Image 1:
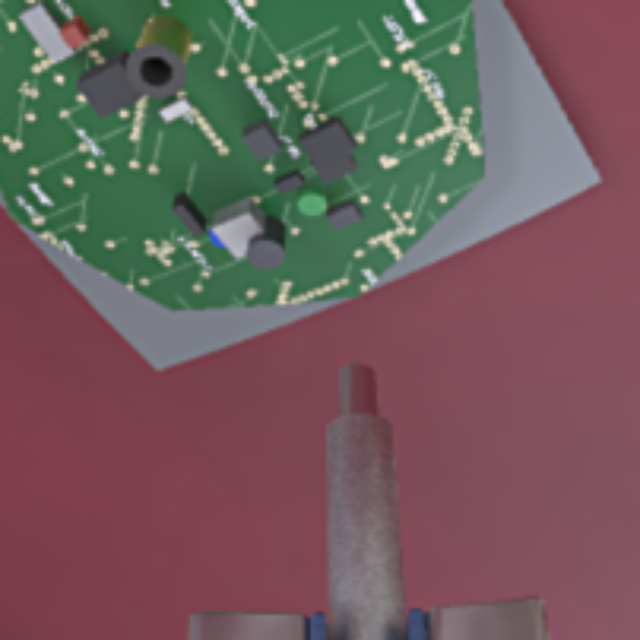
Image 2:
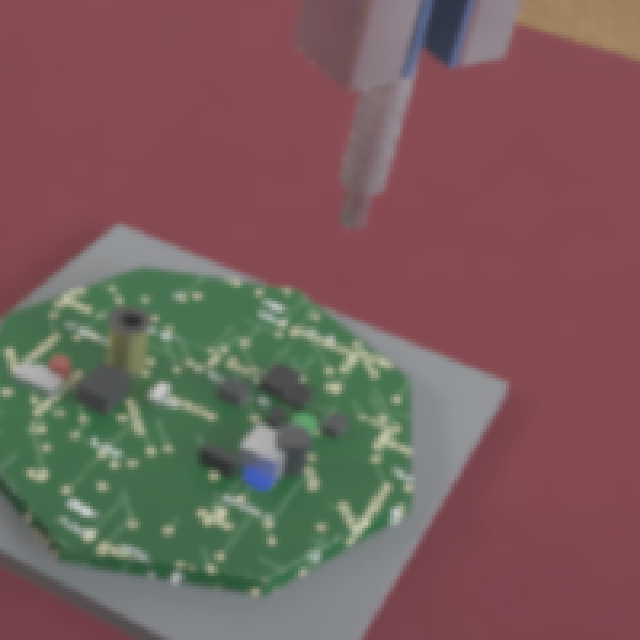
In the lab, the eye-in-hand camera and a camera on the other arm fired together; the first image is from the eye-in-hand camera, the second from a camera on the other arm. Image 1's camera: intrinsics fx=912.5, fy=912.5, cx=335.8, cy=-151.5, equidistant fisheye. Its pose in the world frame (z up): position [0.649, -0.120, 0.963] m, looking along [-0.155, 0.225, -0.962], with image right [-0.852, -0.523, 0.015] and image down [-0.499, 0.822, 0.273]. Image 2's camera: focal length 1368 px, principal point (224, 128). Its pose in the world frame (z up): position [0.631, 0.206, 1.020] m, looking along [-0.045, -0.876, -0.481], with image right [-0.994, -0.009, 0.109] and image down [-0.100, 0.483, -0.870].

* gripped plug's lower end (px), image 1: (356, 370)
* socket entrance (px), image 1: (156, 71)
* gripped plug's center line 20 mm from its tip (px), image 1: (361, 483)
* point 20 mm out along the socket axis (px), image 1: (134, 138)
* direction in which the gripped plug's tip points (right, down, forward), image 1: [-0.02, -0.36, 0.93]
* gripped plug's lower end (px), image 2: (351, 224)
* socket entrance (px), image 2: (130, 320)
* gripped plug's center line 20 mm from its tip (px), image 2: (371, 144)
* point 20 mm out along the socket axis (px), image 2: (137, 246)
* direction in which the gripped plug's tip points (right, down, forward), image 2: [-0.15, 0.83, 0.54]
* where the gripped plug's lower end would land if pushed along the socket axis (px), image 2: (325, 365)
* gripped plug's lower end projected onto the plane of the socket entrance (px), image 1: (350, 218)
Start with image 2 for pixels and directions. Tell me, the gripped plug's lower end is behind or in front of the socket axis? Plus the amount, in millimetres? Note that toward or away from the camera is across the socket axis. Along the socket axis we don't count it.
6.1 mm in front
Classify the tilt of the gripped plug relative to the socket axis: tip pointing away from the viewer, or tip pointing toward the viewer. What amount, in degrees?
4° away
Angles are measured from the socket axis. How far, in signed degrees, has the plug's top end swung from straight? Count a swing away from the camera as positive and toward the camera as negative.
-4°
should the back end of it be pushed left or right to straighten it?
left
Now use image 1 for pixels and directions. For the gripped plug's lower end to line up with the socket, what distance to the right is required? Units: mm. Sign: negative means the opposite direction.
-35.8
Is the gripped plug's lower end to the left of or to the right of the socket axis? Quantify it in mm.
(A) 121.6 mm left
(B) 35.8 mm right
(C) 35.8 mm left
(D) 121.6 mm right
B
